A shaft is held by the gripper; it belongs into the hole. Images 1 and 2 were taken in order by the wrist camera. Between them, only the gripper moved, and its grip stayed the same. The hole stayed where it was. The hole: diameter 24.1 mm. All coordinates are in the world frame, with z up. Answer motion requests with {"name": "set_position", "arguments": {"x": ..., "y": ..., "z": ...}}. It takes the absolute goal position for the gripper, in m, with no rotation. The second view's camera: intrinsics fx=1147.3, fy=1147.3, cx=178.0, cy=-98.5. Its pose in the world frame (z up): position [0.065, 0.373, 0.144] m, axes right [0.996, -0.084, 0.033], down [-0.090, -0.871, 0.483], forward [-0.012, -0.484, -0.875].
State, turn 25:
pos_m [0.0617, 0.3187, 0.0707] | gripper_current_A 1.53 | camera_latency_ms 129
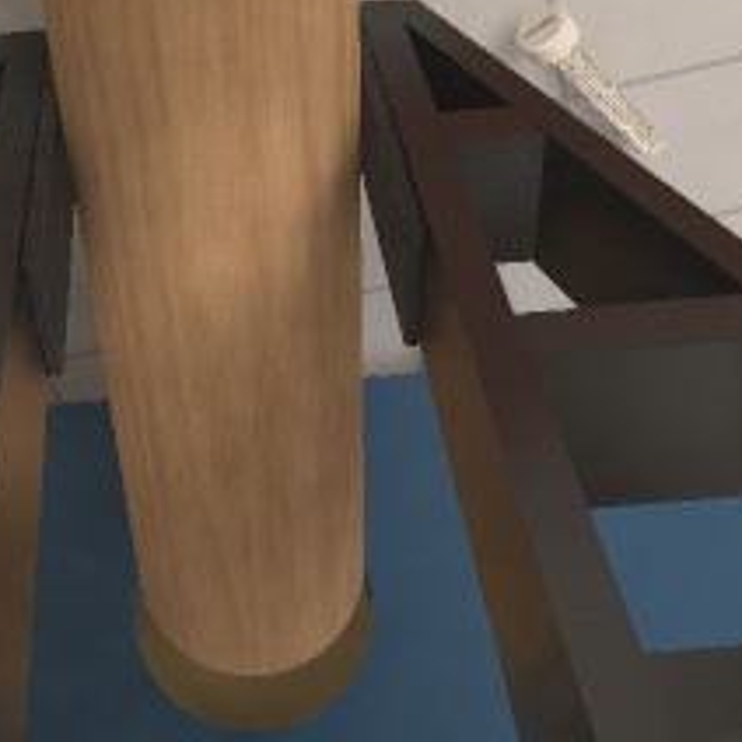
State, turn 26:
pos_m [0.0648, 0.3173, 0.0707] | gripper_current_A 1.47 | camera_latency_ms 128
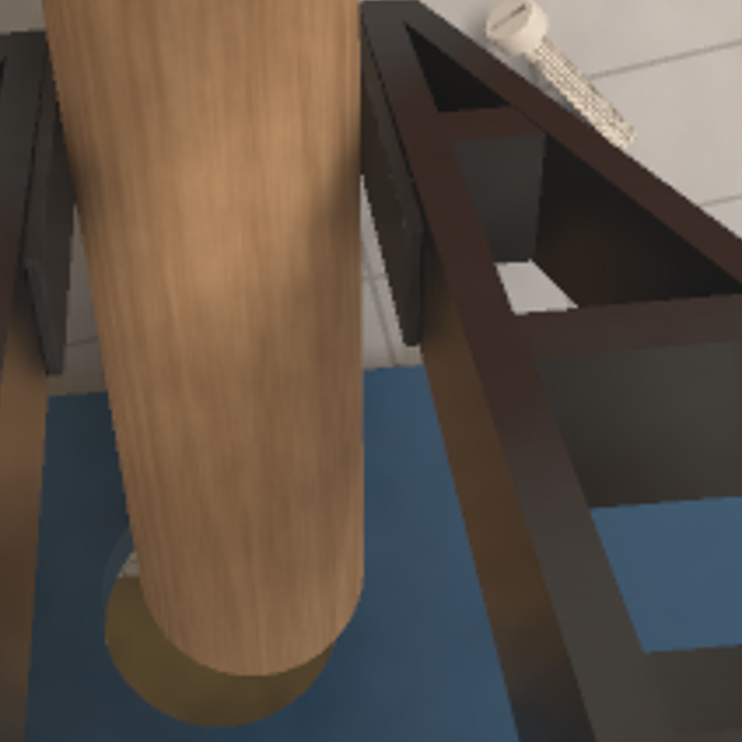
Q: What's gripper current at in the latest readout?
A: 1.47 A

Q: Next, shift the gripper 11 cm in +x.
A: {"name": "set_position", "arguments": {"x": 0.1748, "y": 0.3173, "z": 0.0707}}

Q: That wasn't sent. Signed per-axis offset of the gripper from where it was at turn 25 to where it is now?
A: [0.0031, -0.0014, 0.0000]
